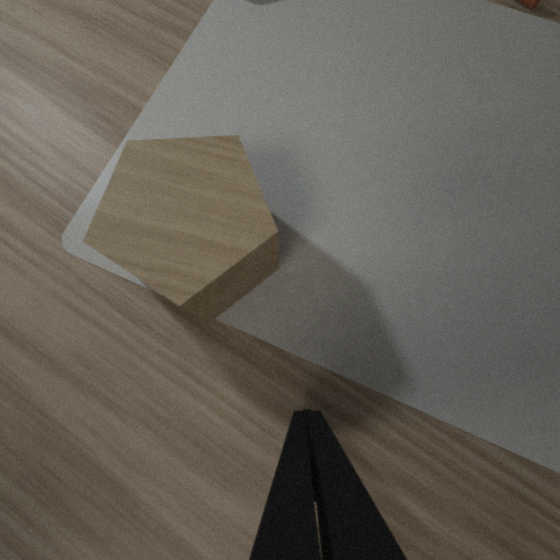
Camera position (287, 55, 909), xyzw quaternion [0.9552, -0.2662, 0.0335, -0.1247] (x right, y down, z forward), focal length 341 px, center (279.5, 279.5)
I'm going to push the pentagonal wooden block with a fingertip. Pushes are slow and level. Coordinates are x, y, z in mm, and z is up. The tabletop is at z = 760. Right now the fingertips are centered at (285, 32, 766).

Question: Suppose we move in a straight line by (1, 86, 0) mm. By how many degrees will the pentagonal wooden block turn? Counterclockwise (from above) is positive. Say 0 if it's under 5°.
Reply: 0
